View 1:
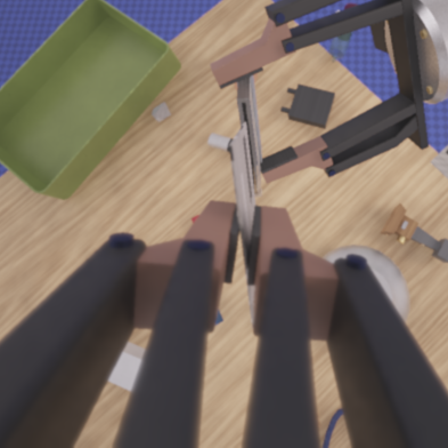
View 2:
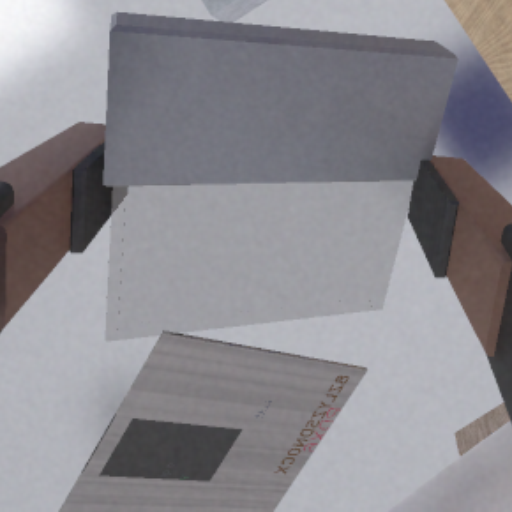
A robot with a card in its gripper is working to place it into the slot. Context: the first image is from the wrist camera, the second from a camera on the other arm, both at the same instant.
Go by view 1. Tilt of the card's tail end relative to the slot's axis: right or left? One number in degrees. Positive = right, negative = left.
-2
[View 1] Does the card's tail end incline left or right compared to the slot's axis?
left
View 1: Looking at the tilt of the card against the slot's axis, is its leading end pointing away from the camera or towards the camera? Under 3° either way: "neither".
away
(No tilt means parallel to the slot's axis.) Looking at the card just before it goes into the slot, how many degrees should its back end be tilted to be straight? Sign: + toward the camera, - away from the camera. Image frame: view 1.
-21°
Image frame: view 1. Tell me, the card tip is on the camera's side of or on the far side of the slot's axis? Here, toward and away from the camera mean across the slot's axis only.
far side
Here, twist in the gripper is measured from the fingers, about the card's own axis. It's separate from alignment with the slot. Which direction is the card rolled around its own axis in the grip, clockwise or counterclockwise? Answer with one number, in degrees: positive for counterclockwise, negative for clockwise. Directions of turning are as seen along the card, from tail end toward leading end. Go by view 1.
+13
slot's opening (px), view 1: [250, 152]
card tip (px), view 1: [251, 175]
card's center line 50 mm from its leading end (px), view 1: [247, 204]
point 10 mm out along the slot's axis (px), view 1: [250, 162]
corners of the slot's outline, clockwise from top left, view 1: [242, 104], [245, 104], [257, 193], [254, 193]
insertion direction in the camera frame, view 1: [-0.10, -0.55, 0.83]
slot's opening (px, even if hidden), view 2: [254, 315]
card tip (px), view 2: [275, 351]
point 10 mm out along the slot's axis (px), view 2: [248, 350]
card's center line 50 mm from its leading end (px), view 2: [177, 508]
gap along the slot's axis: 0.012 m
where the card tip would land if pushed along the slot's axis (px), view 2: [283, 311]
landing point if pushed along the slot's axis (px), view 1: [251, 163]
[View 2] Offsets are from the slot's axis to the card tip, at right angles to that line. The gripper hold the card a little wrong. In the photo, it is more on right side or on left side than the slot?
Right side
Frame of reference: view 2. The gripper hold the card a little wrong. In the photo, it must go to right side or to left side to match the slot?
Left side
